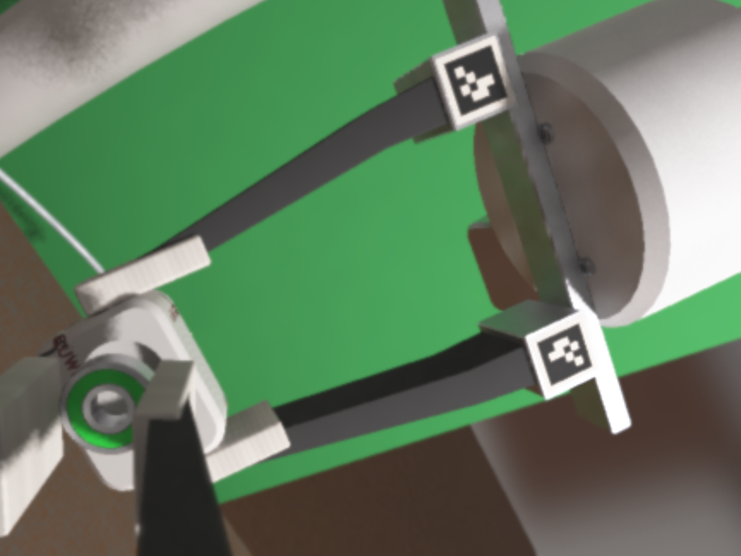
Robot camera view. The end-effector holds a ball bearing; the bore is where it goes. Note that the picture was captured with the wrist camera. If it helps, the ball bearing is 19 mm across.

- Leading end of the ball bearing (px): (115,398)
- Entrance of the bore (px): (125,383)
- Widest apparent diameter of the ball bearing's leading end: 96 px
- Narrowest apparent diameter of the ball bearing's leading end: 89 px
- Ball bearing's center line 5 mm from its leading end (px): (110,407)
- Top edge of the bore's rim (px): (122,340)
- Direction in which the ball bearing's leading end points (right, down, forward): [-0.05, -0.21, 0.98]
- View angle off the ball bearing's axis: 22 degrees
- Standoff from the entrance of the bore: 10.0 mm
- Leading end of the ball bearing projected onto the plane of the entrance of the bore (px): (125,383)
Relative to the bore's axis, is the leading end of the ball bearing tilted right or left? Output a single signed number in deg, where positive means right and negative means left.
0
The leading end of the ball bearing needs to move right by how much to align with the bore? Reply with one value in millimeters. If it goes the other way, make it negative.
0.0
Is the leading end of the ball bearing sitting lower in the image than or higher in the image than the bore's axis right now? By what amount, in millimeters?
0.0 mm
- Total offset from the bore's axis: 0.0 mm
